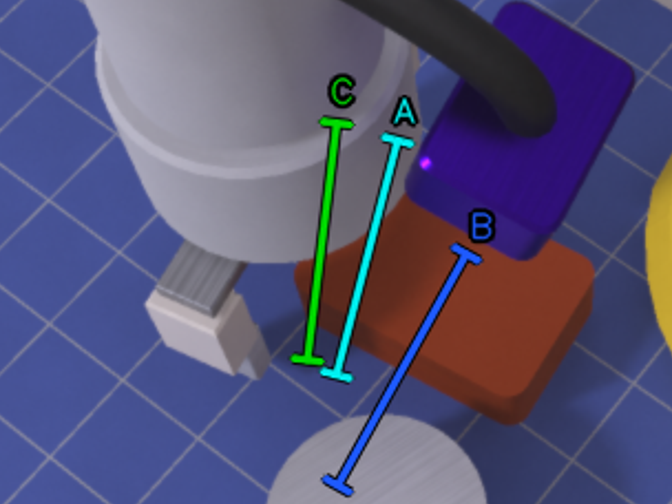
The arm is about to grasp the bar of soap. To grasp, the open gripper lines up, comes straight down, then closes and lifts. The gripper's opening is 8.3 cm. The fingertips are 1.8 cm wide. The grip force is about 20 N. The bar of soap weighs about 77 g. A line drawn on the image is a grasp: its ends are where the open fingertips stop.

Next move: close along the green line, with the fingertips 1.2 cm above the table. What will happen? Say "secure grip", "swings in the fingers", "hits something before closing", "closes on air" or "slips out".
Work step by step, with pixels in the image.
Open fingertips: [307, 360] and [336, 123]
Way in: clear.
The fingers overlap it by 1.1 cm from their tips.
They meet a corner or a slope.
That's too steep for friction to hold.
Answer: slips out
